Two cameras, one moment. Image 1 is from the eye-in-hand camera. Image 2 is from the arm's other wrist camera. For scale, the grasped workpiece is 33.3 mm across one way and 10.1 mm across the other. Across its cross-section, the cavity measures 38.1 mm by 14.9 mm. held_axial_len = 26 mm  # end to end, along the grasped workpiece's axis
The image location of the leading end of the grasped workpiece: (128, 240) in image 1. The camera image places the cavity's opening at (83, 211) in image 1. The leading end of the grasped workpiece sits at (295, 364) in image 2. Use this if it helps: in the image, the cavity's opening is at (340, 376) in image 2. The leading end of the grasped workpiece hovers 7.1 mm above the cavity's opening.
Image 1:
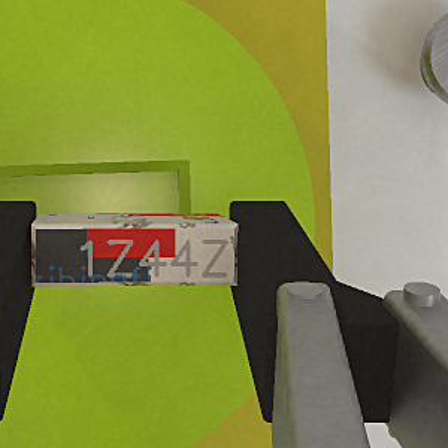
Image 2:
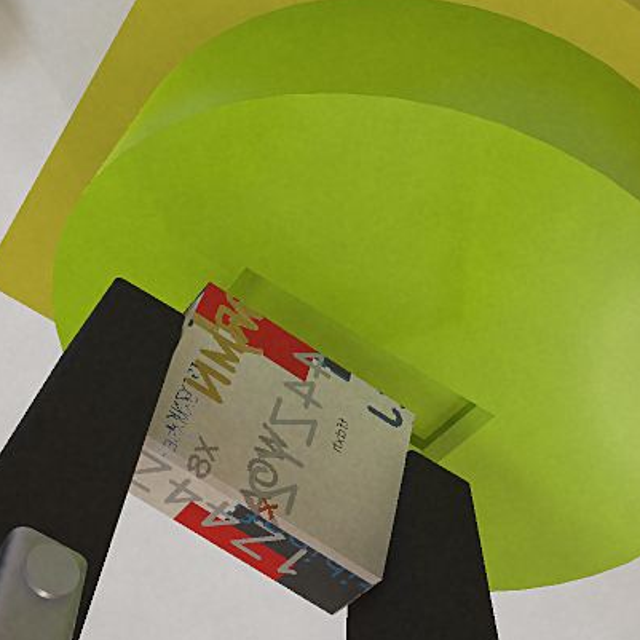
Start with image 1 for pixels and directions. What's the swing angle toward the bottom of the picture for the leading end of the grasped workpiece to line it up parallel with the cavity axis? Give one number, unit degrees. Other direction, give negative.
3
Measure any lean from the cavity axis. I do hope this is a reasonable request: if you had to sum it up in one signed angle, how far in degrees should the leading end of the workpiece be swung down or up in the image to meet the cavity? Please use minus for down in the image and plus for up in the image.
-3°
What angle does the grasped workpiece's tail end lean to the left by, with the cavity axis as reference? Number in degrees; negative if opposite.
-1
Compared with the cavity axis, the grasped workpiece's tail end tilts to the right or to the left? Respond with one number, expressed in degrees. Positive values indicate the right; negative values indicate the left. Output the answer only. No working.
1
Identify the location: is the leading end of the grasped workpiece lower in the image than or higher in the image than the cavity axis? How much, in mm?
lower, 5 mm
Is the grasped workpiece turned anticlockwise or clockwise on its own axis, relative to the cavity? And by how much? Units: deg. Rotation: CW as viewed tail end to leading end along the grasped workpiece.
clockwise, 2 degrees
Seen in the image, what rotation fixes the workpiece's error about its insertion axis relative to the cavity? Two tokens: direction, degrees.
anticlockwise 2
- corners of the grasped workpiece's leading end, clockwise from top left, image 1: (43, 217), (213, 217), (213, 262), (43, 263)
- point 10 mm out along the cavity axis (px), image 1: (81, 212)
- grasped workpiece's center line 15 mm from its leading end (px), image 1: (132, 248)
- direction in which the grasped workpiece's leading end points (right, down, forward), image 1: [-0.04, -0.08, 1.00]
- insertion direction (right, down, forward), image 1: [-0.02, -0.02, 1.00]
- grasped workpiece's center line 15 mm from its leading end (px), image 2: (264, 453)
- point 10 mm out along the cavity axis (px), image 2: (323, 432)
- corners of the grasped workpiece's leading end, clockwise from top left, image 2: (213, 283), (408, 410), (373, 441), (182, 319)
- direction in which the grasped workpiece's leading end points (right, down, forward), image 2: [0.19, -0.48, 0.86]
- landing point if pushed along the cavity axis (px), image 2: (308, 326)
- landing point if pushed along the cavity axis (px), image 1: (128, 238)
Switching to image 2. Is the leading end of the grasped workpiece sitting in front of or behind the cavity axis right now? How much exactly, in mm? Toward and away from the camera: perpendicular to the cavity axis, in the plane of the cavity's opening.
in front, 8 mm
